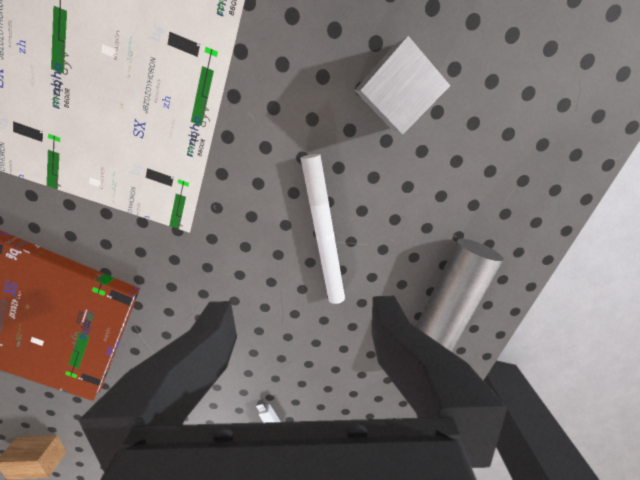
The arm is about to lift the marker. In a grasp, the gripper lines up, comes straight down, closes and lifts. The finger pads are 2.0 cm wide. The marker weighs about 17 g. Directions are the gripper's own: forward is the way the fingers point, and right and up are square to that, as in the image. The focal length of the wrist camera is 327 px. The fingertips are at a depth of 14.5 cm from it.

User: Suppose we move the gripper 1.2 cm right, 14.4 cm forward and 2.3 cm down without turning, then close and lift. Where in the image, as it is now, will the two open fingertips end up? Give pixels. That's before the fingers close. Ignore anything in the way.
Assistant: (289, 236) and (359, 233)

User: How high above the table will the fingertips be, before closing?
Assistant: 1.6 cm

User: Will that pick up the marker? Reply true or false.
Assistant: false
